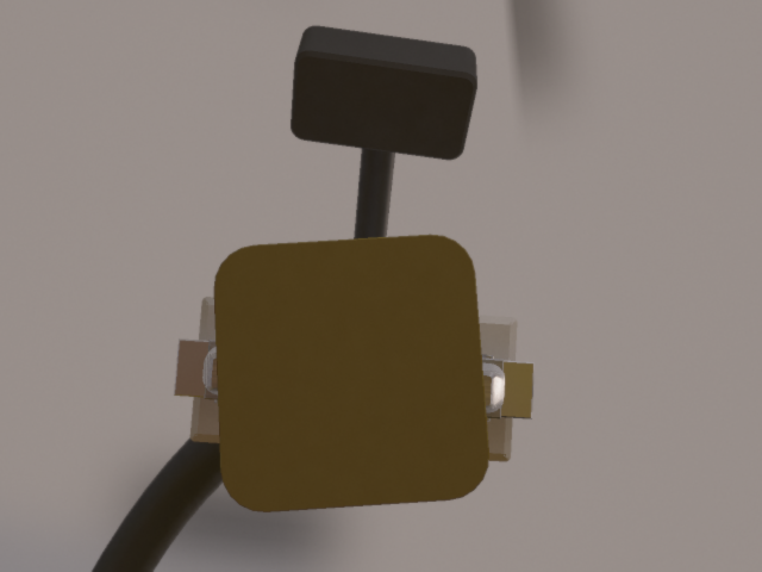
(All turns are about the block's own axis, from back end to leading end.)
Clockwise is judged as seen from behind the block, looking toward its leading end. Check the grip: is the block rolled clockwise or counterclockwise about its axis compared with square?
Clockwise

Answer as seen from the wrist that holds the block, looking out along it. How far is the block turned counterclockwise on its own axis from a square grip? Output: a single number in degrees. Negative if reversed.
-7
